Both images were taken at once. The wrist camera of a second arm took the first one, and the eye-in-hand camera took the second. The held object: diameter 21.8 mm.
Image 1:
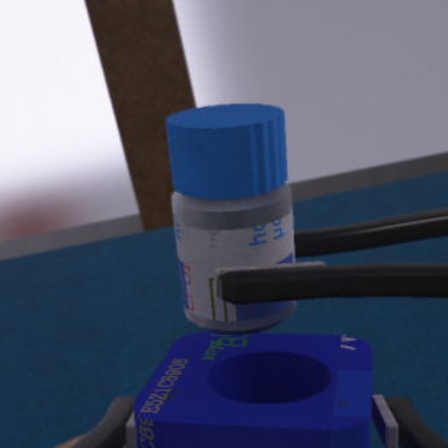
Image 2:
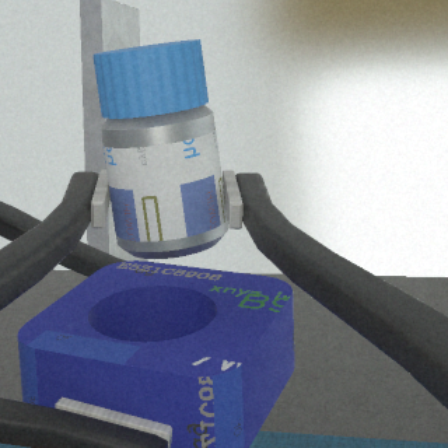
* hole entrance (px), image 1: (269, 375)
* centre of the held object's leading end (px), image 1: (241, 314)
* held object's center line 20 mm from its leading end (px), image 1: (233, 216)
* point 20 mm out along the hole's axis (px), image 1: (266, 278)
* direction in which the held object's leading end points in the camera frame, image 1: [0.06, 0.91, 0.42]
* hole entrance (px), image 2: (152, 311)
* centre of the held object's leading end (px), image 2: (174, 244)
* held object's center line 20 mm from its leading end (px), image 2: (160, 142)
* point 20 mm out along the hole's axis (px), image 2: (147, 210)
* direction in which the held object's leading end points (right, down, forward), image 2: [0.14, 0.99, 0.07]
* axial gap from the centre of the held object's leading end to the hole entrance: 1.17 cm
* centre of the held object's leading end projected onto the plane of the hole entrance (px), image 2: (177, 301)
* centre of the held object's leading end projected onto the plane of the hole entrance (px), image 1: (243, 369)
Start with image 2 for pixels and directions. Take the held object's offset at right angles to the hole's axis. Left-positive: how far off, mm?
-4.8 mm
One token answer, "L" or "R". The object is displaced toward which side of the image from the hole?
R
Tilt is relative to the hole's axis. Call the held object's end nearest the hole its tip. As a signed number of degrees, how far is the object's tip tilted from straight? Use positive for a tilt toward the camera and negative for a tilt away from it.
+4°
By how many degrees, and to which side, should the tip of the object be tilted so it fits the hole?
5° to the left
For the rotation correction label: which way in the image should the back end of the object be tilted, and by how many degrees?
Right, 5°
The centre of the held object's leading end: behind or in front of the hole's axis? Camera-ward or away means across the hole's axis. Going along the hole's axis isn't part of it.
behind
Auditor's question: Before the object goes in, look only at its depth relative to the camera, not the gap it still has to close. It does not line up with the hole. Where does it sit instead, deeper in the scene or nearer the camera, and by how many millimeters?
Deeper in the scene, 3.9 mm
